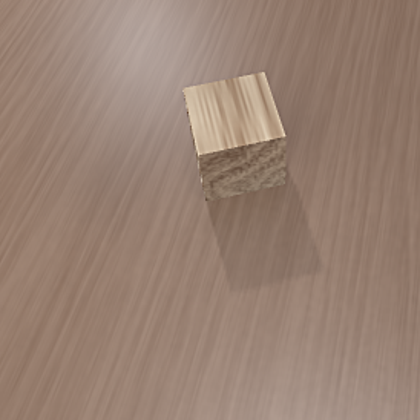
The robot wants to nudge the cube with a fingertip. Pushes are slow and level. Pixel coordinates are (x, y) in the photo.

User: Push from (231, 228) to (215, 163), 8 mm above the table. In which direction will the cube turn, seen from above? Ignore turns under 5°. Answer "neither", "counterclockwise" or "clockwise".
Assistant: clockwise
